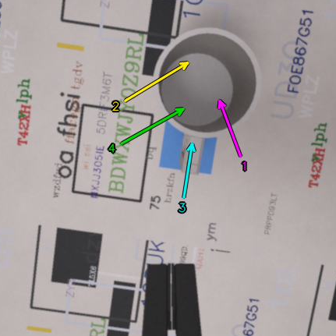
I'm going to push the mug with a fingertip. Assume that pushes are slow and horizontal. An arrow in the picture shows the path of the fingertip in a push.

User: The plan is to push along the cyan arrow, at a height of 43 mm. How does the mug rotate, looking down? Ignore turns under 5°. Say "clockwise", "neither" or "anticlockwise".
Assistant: neither
